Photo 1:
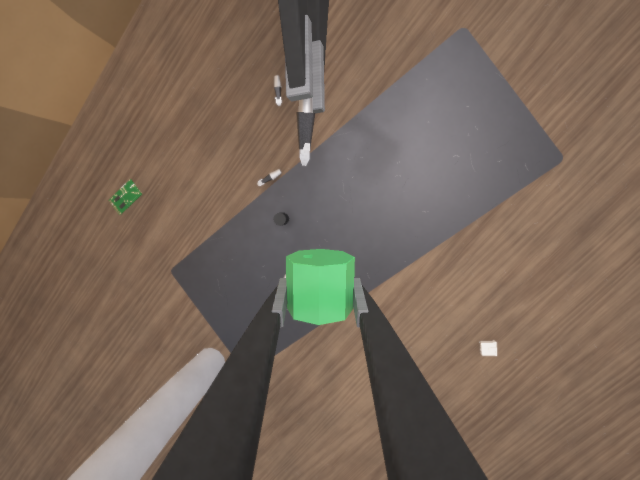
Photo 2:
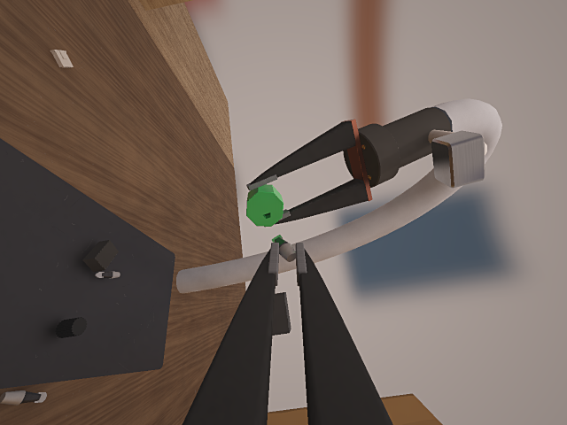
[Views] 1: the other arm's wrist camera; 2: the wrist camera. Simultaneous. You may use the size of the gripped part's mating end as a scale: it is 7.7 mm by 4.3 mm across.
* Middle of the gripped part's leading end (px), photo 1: (303, 165)
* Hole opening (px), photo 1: (307, 256)
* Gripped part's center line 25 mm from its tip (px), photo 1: (305, 109)
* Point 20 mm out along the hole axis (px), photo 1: (307, 220)
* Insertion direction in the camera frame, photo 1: [-0.01, 0.98, 0.19]
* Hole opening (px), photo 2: (267, 215)
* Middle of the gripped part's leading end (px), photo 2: (275, 237)
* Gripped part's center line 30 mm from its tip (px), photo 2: (287, 252)
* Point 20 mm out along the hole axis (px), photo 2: (268, 224)
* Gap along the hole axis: 48 mm
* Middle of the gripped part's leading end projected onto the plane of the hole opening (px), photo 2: (272, 215)
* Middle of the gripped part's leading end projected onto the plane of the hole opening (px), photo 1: (304, 258)

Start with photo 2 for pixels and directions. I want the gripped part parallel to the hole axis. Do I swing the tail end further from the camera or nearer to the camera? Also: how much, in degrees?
Further, 6°

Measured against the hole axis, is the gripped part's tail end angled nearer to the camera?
Yes

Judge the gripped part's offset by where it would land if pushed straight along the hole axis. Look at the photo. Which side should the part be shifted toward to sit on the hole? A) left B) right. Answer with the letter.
A

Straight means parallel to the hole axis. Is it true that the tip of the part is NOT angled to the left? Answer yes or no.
no

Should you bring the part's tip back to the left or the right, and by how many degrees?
The right, 12°

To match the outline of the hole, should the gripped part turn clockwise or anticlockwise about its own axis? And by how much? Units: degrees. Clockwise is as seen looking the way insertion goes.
Hard to tell from this view: somewhere between 31° clockwise and 1° clockwise. I'd look again from closer, or from another side.

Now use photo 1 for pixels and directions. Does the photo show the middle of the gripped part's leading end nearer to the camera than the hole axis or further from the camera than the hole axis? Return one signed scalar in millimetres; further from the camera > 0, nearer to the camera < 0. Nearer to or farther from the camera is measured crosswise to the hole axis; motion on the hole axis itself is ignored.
-4

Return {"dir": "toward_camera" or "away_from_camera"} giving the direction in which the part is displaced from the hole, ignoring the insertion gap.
{"dir": "toward_camera"}
